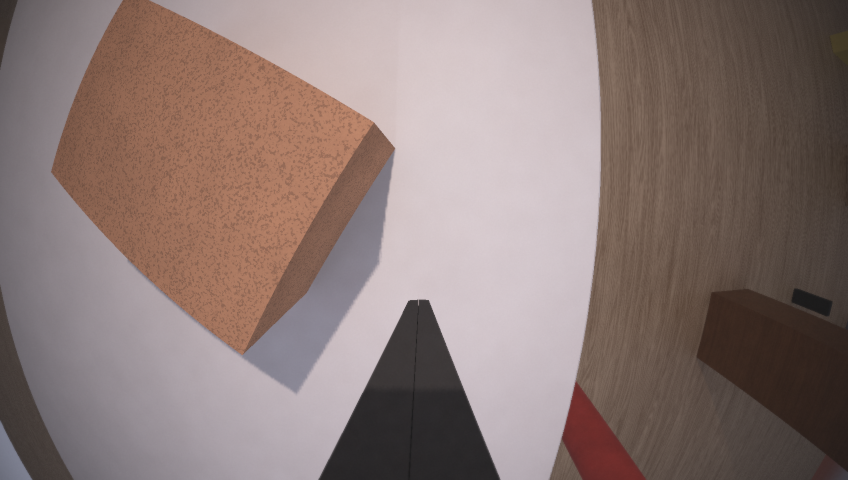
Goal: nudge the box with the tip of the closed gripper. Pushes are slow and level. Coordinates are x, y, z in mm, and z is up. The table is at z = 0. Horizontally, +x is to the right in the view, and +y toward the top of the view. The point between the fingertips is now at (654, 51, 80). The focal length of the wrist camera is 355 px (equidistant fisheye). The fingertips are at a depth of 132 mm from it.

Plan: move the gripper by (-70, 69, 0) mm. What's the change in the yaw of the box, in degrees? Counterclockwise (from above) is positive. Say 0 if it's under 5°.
14
